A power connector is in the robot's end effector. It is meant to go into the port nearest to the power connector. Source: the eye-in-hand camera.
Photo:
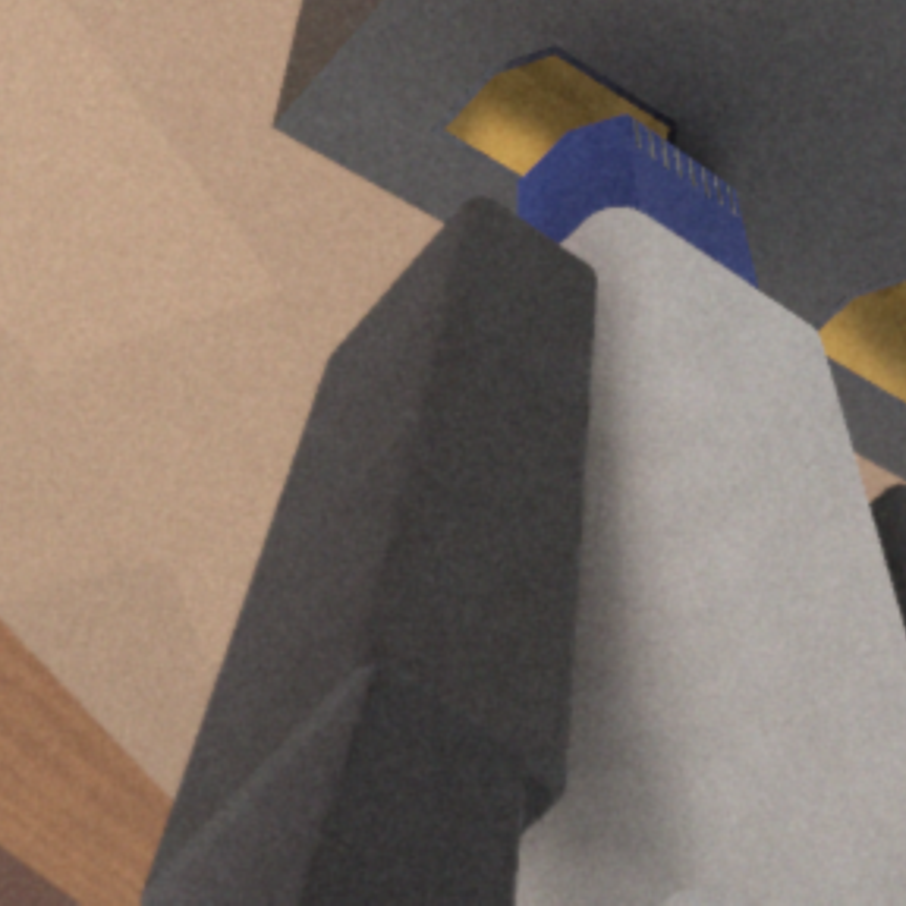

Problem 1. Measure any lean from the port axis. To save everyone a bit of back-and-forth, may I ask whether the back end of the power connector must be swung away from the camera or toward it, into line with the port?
Away

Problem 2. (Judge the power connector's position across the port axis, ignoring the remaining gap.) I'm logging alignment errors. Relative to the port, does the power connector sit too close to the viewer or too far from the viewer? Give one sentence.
It sits too far from the viewer.

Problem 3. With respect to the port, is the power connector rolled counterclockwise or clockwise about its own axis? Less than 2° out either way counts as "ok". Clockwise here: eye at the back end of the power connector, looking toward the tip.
ok
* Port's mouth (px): [570, 136]
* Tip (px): [638, 191]
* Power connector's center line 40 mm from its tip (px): [706, 702]
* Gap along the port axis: 0.14 cm
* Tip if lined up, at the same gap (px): [571, 147]
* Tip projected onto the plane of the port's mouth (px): [636, 179]
